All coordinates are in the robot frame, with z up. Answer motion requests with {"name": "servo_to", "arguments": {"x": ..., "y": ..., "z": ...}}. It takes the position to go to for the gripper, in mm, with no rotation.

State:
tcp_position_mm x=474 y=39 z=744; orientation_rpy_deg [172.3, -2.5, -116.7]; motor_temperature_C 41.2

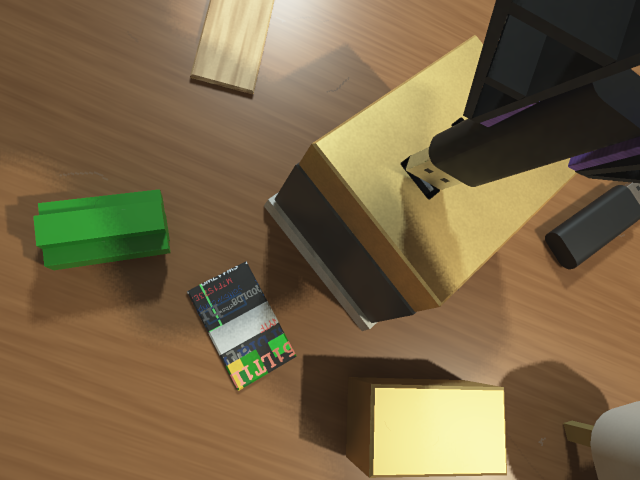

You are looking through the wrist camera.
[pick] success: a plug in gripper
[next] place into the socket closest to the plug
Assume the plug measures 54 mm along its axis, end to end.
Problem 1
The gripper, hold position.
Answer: {"name": "servo_to", "arguments": {"x": 474, "y": 39, "z": 744}}
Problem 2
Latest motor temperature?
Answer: 41.2 C
